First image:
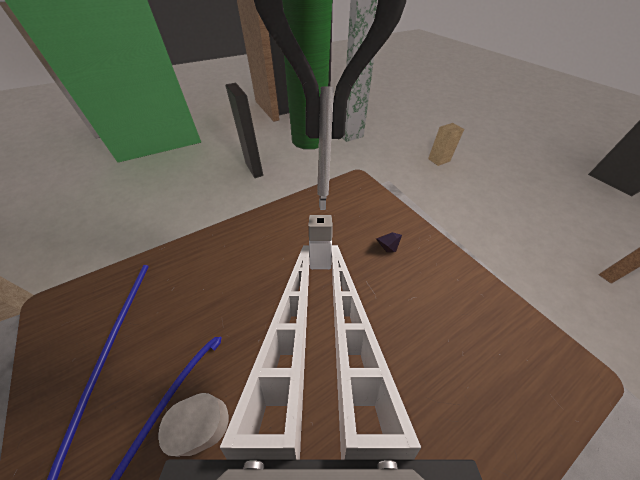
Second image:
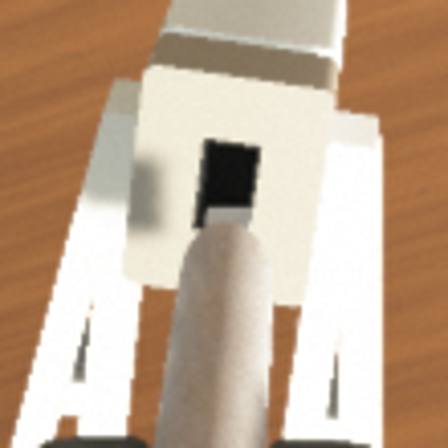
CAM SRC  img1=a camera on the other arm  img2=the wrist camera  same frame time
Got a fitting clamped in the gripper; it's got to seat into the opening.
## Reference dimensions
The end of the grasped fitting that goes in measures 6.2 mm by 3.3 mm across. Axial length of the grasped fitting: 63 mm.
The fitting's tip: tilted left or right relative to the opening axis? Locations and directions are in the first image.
Left
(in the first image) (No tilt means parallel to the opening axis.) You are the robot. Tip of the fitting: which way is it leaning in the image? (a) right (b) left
b
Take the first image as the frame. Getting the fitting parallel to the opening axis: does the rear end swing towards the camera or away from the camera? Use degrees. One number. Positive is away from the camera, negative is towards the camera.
-1
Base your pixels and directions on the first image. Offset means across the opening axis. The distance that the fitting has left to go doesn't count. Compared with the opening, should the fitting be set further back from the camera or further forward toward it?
Further back
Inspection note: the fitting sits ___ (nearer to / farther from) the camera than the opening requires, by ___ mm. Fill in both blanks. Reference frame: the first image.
Nearer to, 1.5 mm
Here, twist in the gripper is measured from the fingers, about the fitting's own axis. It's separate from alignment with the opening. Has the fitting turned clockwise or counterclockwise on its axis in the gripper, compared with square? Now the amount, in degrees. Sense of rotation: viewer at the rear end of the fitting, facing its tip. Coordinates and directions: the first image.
0 degrees
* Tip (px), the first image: [322, 208]
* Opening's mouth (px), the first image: [320, 220]
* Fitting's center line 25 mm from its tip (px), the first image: [324, 166]
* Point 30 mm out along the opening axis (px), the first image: [320, 172]
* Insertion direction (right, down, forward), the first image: [0.00, 0.88, 0.48]
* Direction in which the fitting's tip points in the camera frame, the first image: [-0.04, 0.89, 0.46]
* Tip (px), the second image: [230, 246]
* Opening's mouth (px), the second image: [226, 188]
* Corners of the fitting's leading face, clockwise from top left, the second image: [207, 206], [252, 206], [252, 287], [208, 286]
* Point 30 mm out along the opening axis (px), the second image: [194, 329]
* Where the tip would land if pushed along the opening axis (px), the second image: [238, 209]
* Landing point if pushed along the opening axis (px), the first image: [322, 221]
